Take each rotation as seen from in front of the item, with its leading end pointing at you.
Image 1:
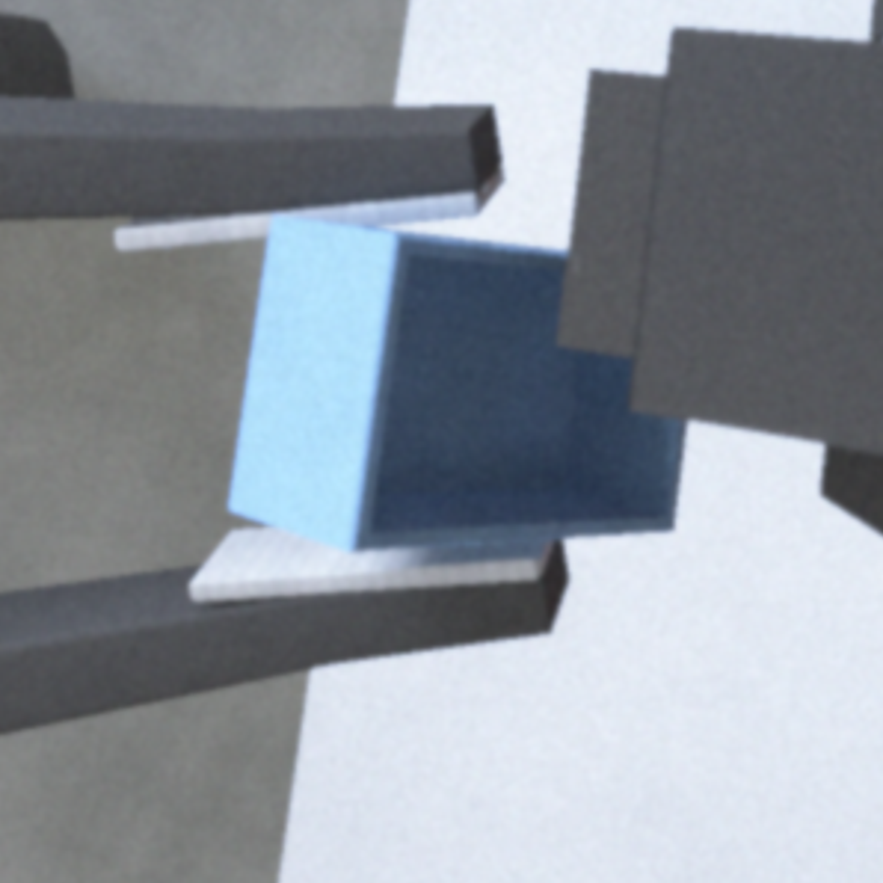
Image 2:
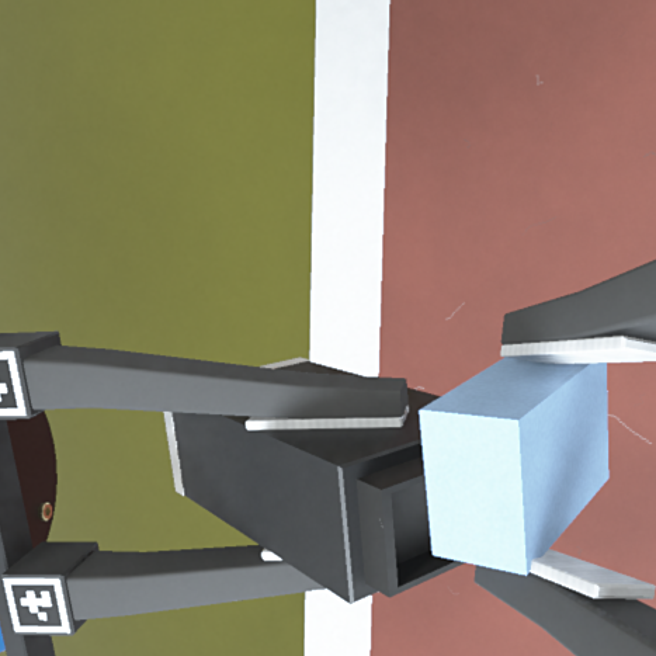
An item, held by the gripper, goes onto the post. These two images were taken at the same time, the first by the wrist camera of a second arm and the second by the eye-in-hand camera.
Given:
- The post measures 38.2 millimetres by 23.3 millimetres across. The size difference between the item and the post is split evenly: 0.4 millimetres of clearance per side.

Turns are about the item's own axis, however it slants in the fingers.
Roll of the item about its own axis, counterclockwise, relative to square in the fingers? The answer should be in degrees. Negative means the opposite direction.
-22.5
